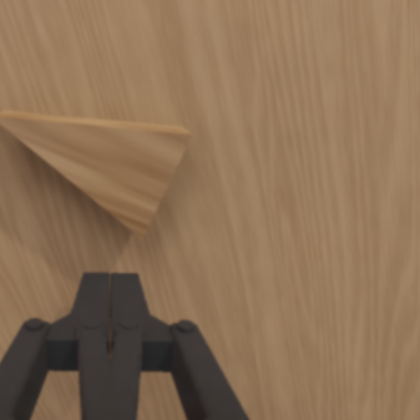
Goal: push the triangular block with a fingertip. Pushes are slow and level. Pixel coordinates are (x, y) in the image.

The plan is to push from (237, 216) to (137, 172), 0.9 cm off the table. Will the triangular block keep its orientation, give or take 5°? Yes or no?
Yes
